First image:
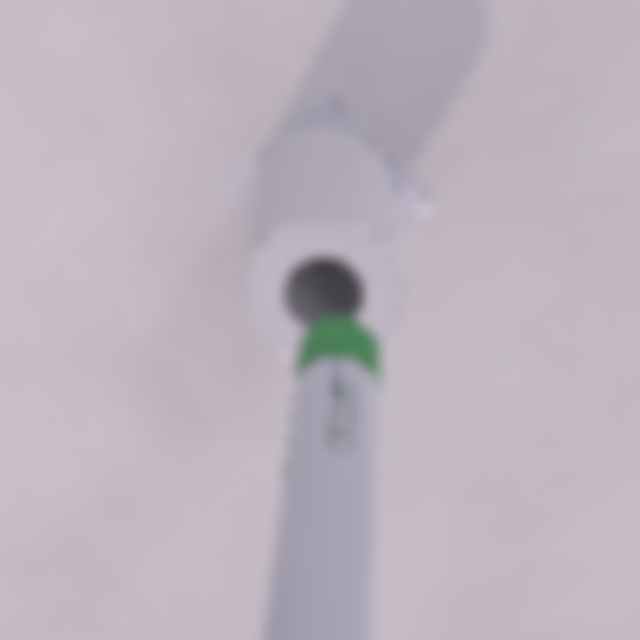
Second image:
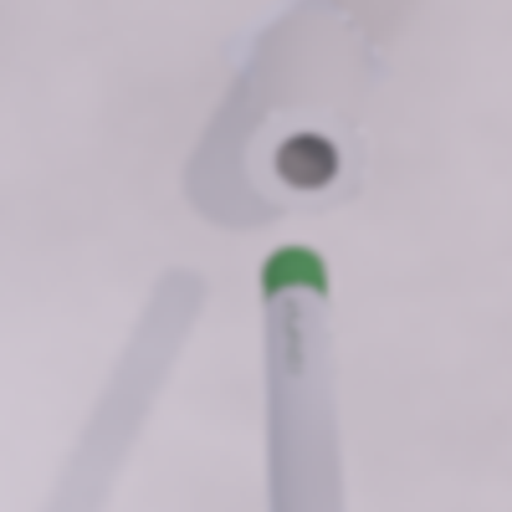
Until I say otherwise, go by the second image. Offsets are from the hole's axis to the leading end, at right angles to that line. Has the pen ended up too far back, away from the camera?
Yes
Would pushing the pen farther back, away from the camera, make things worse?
Yes
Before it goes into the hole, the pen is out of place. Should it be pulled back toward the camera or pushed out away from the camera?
Pulled back
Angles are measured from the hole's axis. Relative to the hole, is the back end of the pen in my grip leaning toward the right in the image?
Yes
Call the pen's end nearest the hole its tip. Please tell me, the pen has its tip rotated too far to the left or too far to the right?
Too far to the left.
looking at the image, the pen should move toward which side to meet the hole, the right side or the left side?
the right side
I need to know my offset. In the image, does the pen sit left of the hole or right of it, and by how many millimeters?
Left of it, 1.3 mm
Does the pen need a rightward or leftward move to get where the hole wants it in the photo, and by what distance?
Rightward, 1.3 mm
